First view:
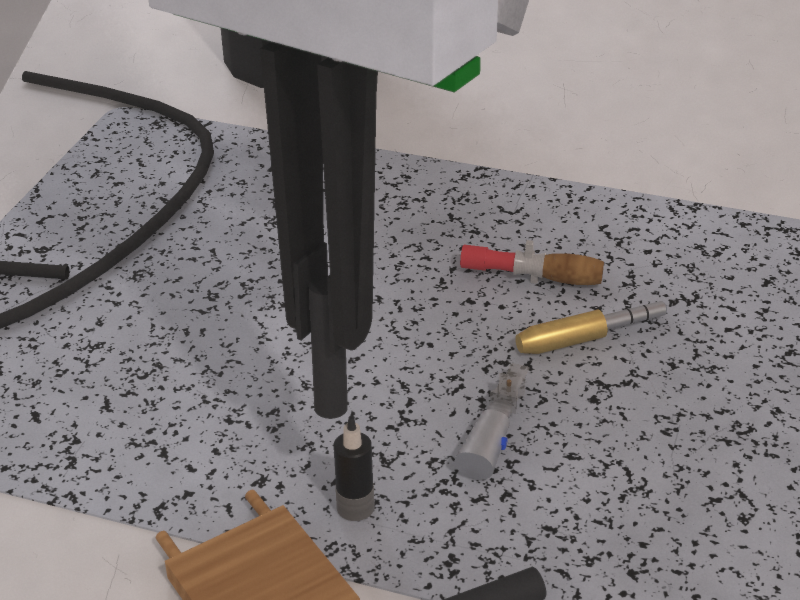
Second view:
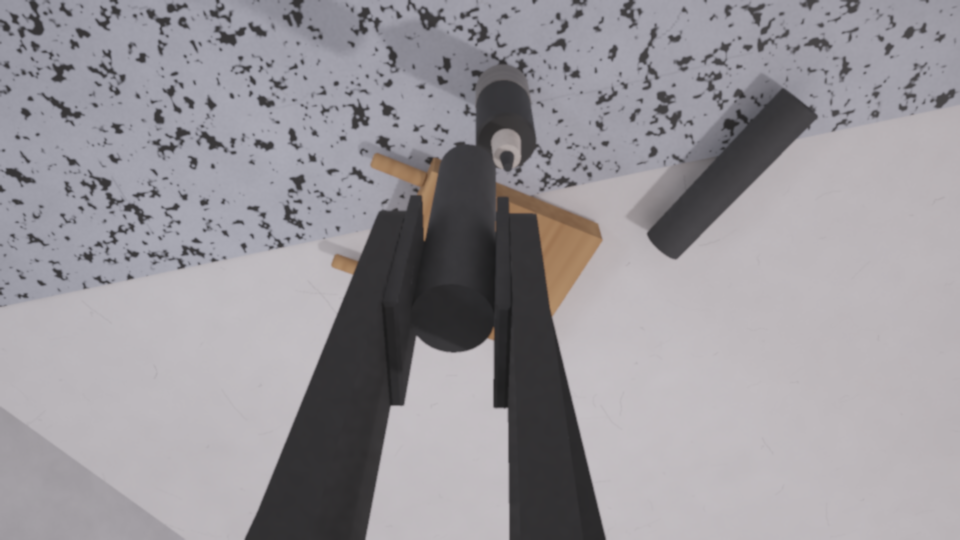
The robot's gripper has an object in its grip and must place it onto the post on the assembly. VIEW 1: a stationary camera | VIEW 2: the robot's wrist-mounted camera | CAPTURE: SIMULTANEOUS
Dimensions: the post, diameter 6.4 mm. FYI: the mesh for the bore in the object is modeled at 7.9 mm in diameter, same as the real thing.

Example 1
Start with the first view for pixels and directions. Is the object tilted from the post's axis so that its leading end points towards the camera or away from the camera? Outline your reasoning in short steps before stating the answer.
Leading end at (331, 408)
50 mm back along its center line: (326, 290)
If it were straight, that would be at (324, 296)
The difference has a component of 5.8 px away from the camera
At about 1.85 px/mm, that's 5.8 / 1.85 = 3.1 mm
Its back end leans asin(3.1 / 50) = 4° that way, so its leading end points towards the camera
=> Towards
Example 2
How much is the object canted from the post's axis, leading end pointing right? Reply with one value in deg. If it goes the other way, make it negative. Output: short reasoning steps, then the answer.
Leading end at (331, 408)
50 mm back along its center line: (326, 290)
If it were straight, that would be at (324, 296)
The difference has a component of 2.5 px right
At about 3.04 px/mm, that's 2.5 / 3.04 = 0.8 mm
Its back end leans asin(0.8 / 50) = 1° that way, so its leading end points left
=> -1
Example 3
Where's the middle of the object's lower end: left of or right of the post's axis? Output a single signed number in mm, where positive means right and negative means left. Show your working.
Leading end at (331, 408), post at (351, 417)
Gap along the axis ≈ 0.5 mm
Pushed straight on, it lands at (331, 409)
Its miss has a component of 19.7 px left
Scale that way ≈ 2.86 px/mm
Offset = 19.7 / 2.86 = 6.9 mm
=> -6.9
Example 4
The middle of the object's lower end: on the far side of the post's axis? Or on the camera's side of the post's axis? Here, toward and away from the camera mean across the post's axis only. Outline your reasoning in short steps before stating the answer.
The first view: leading end at (331, 408), post at (351, 417)
The second view: leading end at (467, 170), post at (507, 167)
Let g be the gap along the axis, d the offset away from the first view's camera, and s the offset to the right in the first view
s ≈ -6.9 mm
In the first view it looks 3.4 mm out along the axis: 0.74 g + 0.68 d + 0.01 s = 3.4
In the second view it looks -0.1 mm out along the axis: 0.44 g - 0.77 d - 0.46 s = -0.1
Solving: g = 0.5 mm, d = 4.5 mm
=> Far side
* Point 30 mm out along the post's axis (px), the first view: (348, 351)
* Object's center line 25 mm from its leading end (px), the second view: (461, 227)
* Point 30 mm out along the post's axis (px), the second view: (513, 247)
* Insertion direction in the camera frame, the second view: [0.00, -0.57, 0.82]
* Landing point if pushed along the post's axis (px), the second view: (467, 169)
